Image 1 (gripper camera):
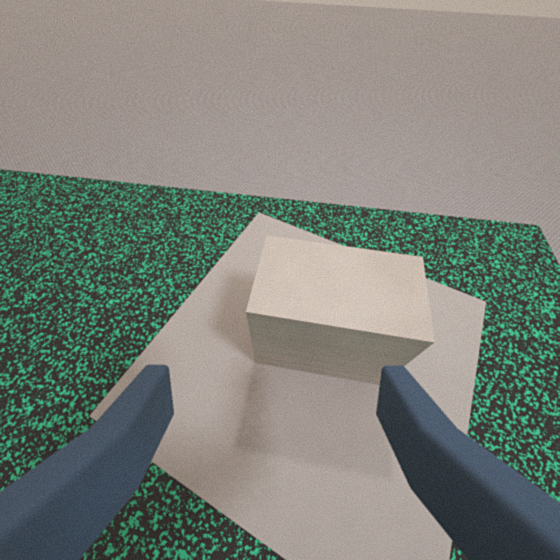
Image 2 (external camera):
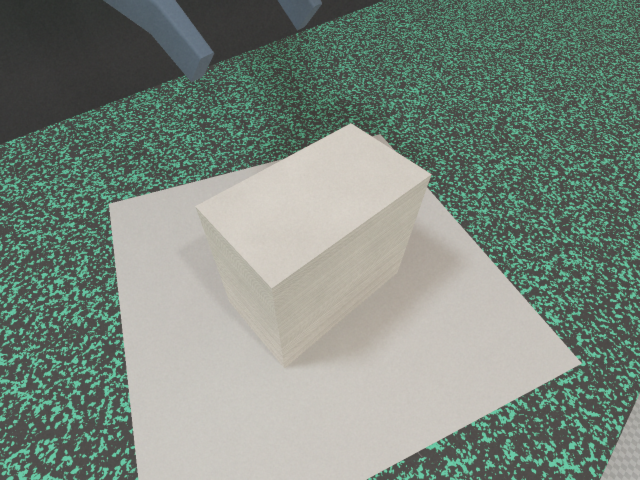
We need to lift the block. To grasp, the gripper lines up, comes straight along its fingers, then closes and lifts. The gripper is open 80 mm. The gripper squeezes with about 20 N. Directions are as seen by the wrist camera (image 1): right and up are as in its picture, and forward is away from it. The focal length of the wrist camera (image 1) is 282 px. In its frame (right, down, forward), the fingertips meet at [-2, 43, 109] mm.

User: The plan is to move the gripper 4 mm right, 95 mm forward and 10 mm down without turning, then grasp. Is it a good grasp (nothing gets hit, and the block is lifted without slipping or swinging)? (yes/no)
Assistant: no

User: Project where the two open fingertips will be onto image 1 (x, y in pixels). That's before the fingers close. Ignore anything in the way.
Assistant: [227, 353] and [338, 353]
